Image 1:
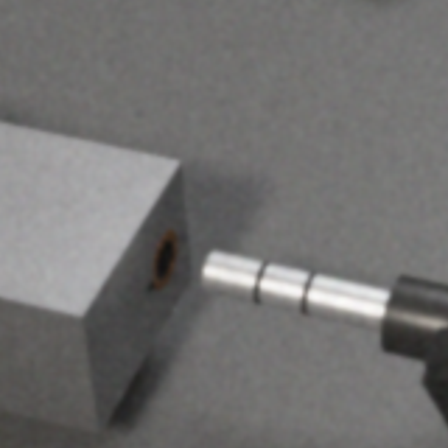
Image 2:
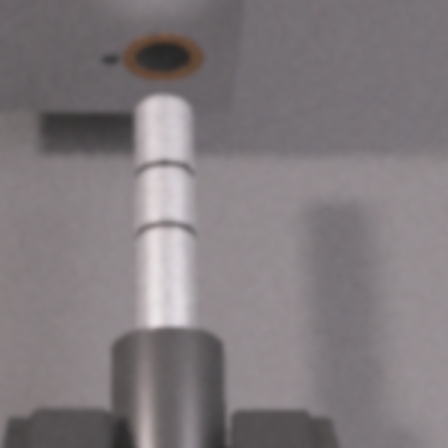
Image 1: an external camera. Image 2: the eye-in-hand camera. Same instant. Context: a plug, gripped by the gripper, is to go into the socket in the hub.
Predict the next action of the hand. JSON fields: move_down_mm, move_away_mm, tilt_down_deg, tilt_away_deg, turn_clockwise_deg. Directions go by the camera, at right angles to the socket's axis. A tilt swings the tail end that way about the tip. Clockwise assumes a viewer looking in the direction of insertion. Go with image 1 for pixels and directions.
{"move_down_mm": -0.1, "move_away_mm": -0.1, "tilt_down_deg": 0, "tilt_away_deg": 0, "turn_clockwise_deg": 0}
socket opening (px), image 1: (165, 260)
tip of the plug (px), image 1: (205, 269)
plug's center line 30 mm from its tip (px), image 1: (393, 313)
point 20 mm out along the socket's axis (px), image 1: (288, 288)
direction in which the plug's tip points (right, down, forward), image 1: [-0.94, -0.21, 0.26]
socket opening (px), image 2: (162, 57)
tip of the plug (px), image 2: (163, 105)
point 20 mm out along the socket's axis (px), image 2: (165, 207)
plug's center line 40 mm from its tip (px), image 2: (168, 439)
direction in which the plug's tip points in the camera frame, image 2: [0.01, -0.92, 0.39]
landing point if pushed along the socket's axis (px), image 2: (162, 58)
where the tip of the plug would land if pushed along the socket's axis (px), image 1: (165, 260)
